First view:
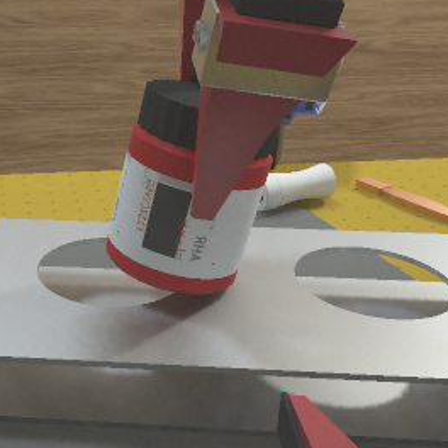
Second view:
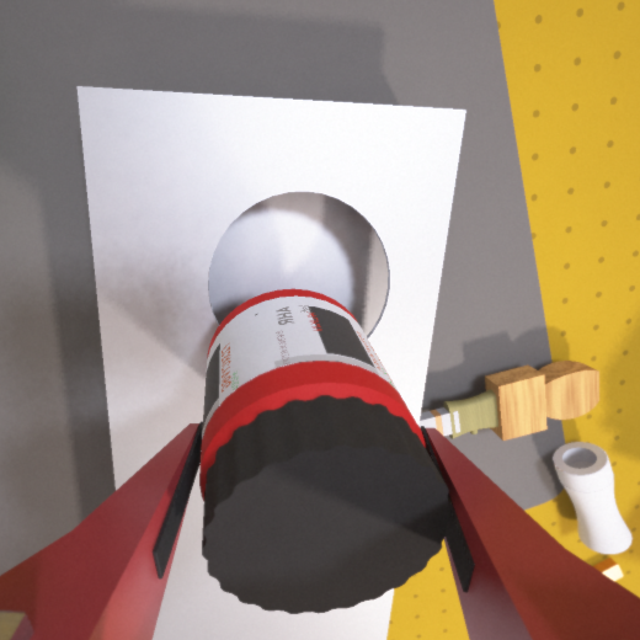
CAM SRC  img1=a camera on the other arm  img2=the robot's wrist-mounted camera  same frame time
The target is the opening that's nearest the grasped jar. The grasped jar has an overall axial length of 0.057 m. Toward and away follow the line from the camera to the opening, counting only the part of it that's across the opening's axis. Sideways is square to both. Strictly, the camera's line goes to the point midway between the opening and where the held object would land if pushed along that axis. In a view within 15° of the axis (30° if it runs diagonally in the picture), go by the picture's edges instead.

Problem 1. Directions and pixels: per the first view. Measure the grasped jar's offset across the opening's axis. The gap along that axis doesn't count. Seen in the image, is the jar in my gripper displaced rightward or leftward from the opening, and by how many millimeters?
Rightward, 19.7 mm
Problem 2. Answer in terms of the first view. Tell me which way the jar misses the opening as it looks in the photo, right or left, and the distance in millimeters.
Right, 19.7 millimeters
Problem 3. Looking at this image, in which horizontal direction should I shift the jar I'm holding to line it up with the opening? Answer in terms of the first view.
To the left.
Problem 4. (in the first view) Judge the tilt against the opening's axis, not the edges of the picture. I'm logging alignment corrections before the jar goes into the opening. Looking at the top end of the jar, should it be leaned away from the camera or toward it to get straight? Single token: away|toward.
toward
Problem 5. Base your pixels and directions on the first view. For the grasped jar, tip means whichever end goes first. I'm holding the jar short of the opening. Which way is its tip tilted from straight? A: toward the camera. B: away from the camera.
A
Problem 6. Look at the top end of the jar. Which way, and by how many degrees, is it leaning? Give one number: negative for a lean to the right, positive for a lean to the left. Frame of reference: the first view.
-11°
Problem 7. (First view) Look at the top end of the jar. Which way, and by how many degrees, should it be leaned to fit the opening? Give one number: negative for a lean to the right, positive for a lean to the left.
+11°
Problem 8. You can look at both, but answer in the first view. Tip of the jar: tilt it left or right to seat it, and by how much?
Right by 11°
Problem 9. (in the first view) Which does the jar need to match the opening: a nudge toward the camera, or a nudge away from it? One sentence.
It needs a nudge away from the camera.
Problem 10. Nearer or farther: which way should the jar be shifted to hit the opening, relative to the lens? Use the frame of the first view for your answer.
Farther
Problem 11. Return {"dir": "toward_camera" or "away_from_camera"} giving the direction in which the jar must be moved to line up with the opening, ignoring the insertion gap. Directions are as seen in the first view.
{"dir": "away_from_camera"}
